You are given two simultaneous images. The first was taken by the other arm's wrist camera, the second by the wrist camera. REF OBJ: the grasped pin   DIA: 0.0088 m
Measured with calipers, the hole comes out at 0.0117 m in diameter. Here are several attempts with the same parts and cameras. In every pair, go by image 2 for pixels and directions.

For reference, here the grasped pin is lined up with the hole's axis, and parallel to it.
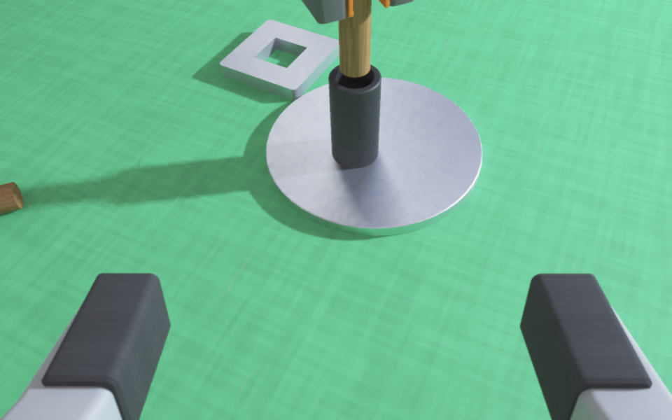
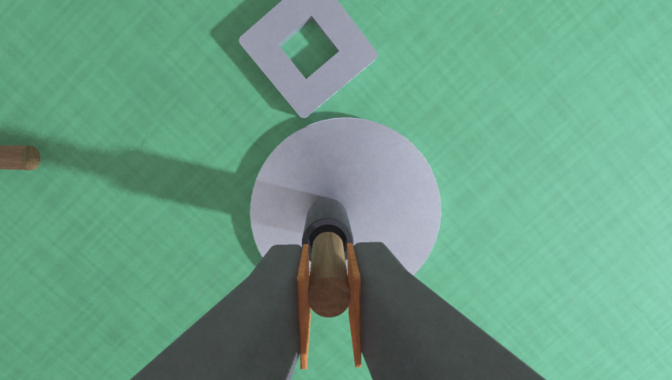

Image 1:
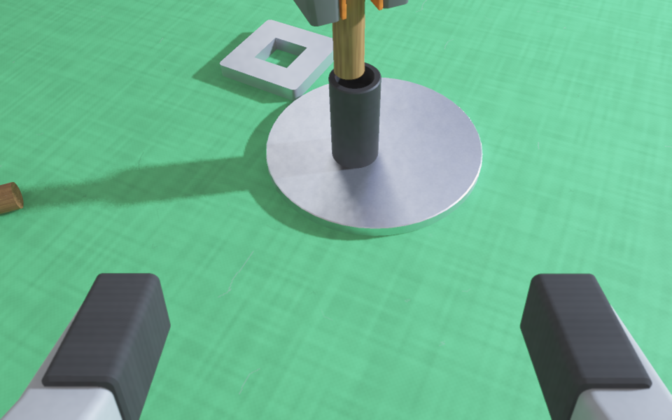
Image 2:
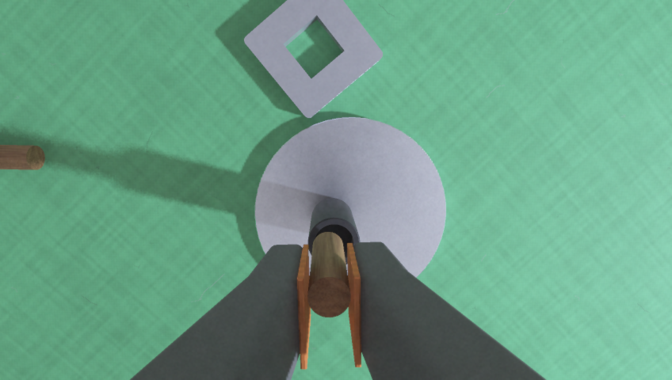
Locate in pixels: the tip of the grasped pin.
(327,246)
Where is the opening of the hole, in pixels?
(334,243)
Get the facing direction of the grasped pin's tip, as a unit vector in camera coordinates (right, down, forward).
[-0.03, -0.15, 0.99]

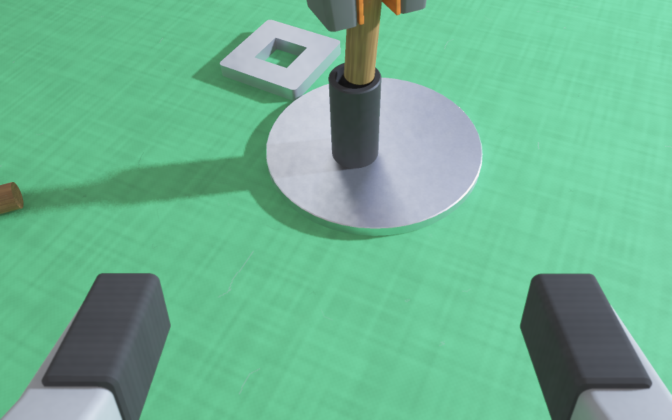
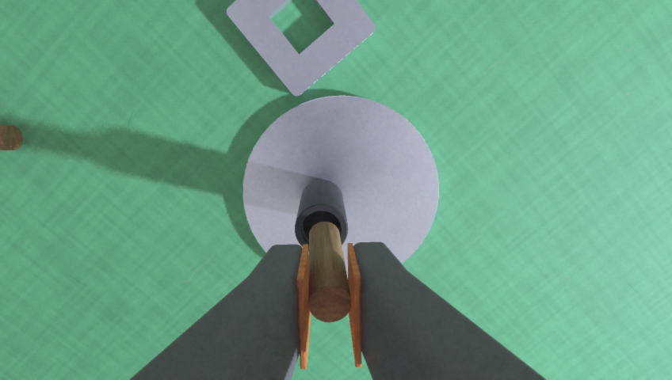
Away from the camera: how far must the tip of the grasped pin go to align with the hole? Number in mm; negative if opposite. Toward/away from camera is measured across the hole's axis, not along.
-1.3
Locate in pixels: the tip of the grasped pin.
(324,235)
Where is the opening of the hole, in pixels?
(321,229)
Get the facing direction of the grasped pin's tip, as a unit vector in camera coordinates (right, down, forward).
[-0.06, -0.30, 0.95]
